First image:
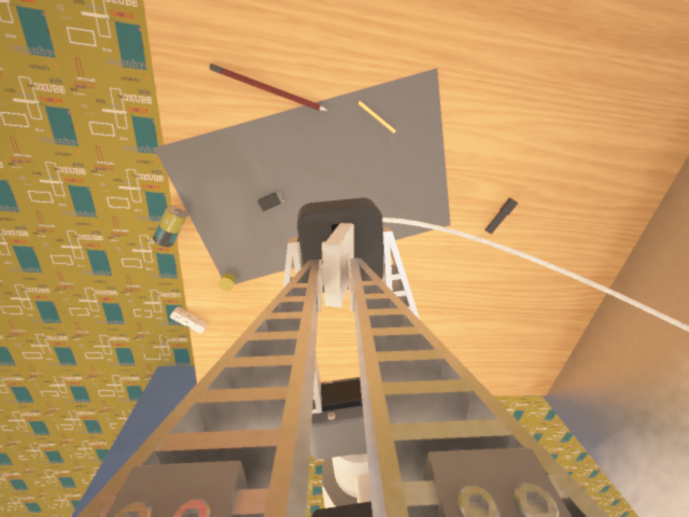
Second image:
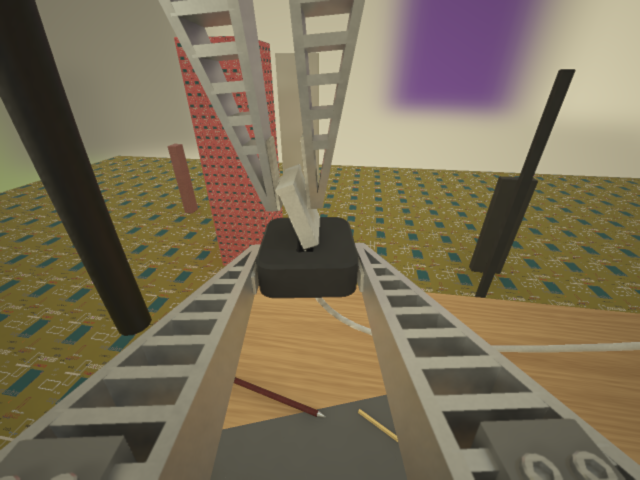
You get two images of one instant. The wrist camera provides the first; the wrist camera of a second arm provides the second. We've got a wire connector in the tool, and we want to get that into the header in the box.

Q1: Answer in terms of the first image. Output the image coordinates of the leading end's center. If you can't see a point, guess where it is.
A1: (347, 250)
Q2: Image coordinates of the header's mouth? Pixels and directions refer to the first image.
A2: (340, 250)
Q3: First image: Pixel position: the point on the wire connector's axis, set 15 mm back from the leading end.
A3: (339, 263)
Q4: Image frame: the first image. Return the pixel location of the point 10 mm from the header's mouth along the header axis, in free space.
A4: (342, 259)
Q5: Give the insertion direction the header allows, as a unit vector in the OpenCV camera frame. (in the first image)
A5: [-0.11, -0.43, 0.89]
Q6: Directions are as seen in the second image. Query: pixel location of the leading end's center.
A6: (312, 231)
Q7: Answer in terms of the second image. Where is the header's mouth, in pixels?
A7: (305, 235)
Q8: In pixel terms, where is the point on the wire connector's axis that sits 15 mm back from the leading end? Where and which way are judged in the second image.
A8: (300, 203)
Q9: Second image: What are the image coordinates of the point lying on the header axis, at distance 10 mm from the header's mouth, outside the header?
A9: (305, 215)
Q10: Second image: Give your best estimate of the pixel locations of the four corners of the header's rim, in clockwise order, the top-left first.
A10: (299, 222), (313, 222), (313, 252), (296, 252)
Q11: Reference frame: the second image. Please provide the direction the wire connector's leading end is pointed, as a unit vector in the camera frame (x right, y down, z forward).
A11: [0.34, 0.82, 0.46]
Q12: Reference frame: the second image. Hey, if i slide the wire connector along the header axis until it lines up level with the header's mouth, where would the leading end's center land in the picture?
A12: (312, 234)
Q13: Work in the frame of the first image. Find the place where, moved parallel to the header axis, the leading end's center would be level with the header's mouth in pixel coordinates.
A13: (346, 248)
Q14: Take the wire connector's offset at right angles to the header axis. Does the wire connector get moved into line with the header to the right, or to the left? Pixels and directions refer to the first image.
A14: left
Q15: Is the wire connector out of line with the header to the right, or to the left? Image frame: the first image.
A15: right
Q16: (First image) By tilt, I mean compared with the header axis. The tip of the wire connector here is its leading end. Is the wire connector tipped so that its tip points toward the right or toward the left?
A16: Its tip points toward the right.
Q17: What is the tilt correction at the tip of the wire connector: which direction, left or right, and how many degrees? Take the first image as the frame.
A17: Left, 20°
